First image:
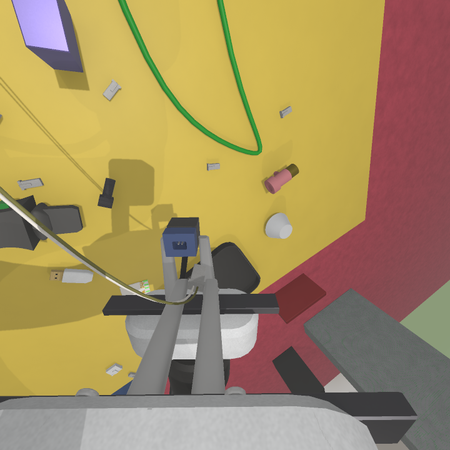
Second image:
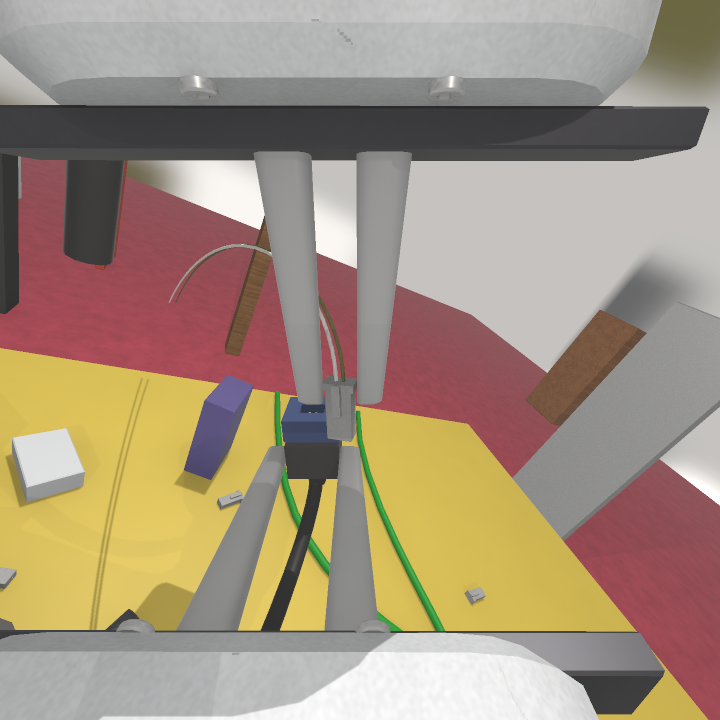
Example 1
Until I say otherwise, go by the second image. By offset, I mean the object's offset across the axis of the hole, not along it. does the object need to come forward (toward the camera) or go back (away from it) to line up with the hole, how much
back, 16 mm
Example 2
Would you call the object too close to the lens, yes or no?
Yes
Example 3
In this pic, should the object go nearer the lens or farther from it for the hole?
Farther
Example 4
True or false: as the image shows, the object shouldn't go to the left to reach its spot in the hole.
False
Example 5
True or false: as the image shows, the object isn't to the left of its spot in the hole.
True
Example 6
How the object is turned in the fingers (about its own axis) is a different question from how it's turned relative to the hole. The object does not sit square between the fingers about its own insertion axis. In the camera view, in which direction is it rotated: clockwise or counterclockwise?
Clockwise
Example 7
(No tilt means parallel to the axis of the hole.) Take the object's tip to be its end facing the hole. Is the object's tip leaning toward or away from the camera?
It's leaning toward the camera.
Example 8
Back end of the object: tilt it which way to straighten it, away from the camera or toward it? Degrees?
Toward the camera, 3°
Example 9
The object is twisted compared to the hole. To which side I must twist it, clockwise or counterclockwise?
Counterclockwise
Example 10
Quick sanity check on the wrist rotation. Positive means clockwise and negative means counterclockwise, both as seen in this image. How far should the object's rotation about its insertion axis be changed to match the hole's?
-15°
